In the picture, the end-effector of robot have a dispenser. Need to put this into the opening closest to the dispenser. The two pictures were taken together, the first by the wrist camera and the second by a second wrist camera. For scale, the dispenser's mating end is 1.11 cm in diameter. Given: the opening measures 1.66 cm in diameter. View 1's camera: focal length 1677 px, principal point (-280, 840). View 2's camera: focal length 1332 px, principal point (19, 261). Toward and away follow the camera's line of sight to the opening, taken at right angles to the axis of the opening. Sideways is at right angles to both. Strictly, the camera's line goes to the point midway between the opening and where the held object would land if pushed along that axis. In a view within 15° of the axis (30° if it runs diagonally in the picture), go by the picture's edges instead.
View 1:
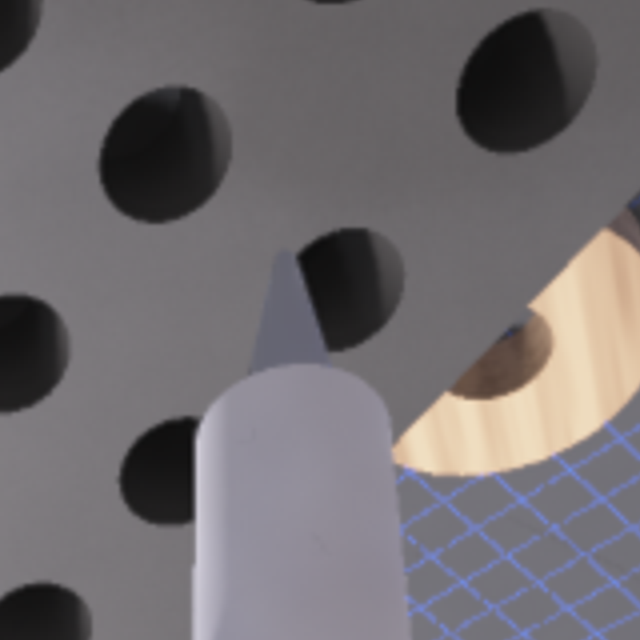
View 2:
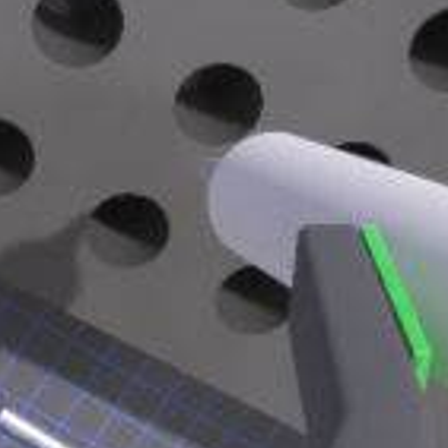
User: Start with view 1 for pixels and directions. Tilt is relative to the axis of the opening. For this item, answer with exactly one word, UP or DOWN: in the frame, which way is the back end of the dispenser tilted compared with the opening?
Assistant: DOWN
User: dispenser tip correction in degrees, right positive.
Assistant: -10
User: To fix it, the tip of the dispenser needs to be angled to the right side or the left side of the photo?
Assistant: It needs to be angled to the left side.
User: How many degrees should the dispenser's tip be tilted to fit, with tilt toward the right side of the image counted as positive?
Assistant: -10°
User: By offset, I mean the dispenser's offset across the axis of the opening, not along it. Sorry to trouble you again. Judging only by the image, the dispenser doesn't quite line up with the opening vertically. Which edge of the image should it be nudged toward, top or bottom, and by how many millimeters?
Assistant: Top, 2.5 mm
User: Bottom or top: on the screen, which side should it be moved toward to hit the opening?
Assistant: top
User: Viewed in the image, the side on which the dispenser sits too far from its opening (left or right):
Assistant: Right
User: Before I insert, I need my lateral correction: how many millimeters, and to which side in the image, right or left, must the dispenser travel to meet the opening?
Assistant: 7.1 mm, left
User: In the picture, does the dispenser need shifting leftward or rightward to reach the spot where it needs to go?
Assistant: It needs shifting leftward.
